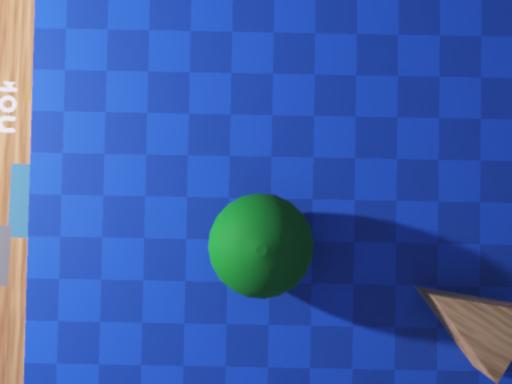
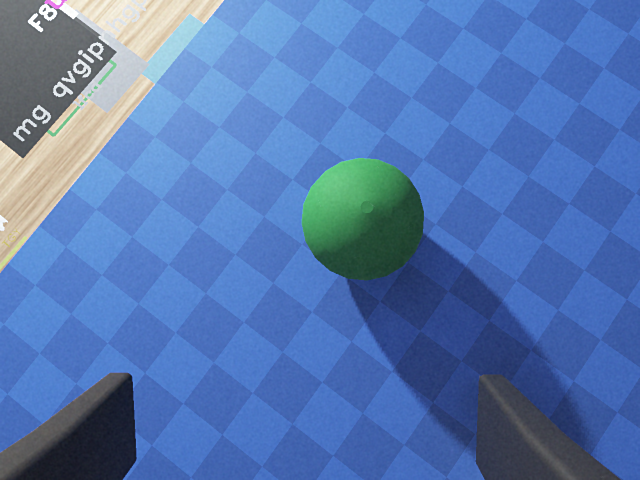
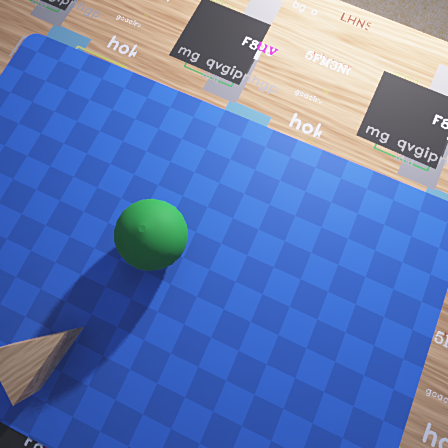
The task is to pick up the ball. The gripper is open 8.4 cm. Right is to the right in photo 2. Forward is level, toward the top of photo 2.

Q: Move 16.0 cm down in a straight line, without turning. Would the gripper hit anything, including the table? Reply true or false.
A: false
